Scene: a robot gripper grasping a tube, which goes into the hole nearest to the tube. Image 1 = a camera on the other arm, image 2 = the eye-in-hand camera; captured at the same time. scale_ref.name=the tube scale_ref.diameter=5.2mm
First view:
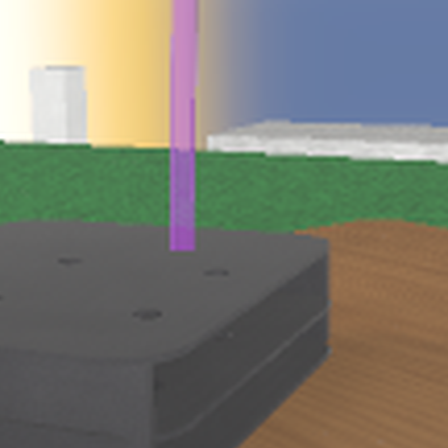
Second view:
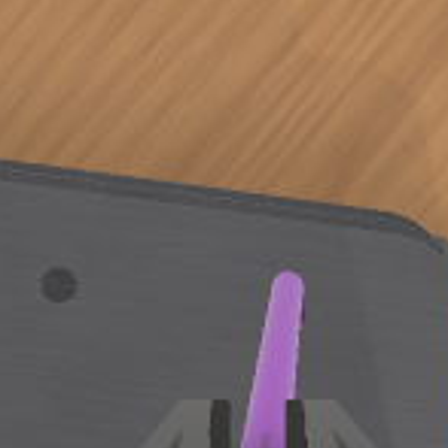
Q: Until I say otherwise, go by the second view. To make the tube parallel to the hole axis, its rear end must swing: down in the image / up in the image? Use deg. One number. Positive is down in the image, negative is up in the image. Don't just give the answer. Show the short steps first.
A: Tip at [287, 286]
50 mm back along its center line: [279, 347]
If it were straight, that would be at [296, 352]
The difference has a component of 5.4 px up in the image
At about 7.01 px/mm, that's 5.4 / 7.01 = 0.8 mm
Its rear end leans asin(0.8 / 50) = 1° that way, so its tip points down in the image
Answer: 1

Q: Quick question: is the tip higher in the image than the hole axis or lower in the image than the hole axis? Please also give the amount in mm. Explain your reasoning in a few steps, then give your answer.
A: Tip at [287, 286], hole at [287, 316]
Gap along the axis ≈ 15.0 mm
Pushed straight in, it lands at [285, 271]
Its miss has a component of 45.8 px up in the image
Scale that way ≈ 5.53 px/mm
Offset = 45.8 / 5.53 = 8.3 mm
Answer: 8.3 mm higher

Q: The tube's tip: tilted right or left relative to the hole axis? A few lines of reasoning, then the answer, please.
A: Tip at [287, 286]
50 mm back along its center line: [279, 347]
If it were straight, that would be at [296, 352]
The difference has a component of 17.0 px left
At about 7.02 px/mm, that's 17.0 / 7.02 = 2.4 mm
Its rear end leans asin(2.4 / 50) = 3° that way, so its tip points right
Answer: Right
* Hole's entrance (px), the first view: [147, 314]
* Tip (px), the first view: [182, 249]
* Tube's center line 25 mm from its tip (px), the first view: [183, 134]
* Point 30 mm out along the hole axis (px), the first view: [143, 181]
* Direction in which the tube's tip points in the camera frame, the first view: [0.02, 0.99, 0.15]
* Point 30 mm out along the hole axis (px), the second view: [291, 354]
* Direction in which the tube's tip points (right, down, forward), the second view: [0.05, 0.04, 1.00]
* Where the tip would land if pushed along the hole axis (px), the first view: [184, 315]

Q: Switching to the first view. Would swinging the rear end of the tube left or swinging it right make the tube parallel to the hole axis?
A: Left
